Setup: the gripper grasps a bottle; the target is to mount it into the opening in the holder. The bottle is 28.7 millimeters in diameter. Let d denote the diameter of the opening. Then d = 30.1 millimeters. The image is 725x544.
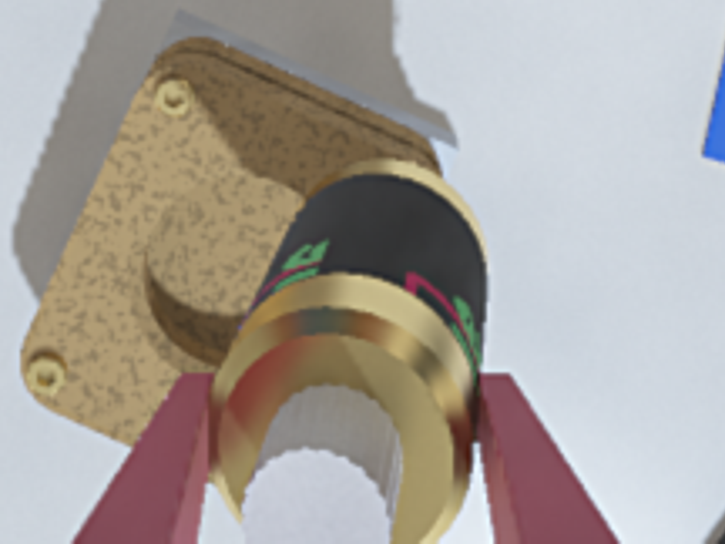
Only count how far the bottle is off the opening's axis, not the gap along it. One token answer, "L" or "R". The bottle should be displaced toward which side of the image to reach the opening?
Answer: L

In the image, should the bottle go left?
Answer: Yes

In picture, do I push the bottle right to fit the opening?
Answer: No

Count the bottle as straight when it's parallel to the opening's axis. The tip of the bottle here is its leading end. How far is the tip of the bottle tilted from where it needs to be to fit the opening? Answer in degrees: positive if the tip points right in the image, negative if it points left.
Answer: +8°

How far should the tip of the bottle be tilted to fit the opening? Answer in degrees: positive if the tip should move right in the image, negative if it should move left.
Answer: -8°

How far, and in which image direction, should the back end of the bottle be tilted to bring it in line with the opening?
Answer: 8° to the right

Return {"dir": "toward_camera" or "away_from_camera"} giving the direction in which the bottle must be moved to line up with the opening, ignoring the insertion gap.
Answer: {"dir": "away_from_camera"}

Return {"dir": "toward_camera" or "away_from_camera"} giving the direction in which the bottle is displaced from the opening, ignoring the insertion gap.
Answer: {"dir": "toward_camera"}
